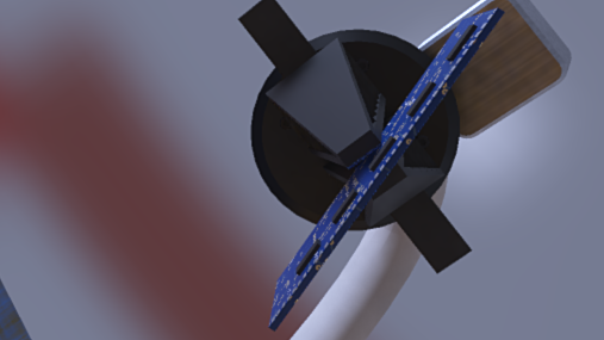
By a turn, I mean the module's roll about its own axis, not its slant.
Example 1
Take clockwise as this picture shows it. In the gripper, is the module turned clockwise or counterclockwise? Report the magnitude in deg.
Counterclockwise, 19 degrees
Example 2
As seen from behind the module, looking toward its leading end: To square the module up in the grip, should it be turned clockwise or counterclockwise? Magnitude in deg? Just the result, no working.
Counterclockwise, 19 degrees
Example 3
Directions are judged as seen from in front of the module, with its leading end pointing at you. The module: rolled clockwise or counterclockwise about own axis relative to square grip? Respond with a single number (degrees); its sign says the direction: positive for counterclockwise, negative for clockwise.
+19
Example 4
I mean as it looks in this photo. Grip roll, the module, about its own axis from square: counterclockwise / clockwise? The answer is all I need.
Counterclockwise
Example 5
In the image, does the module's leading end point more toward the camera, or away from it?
Toward
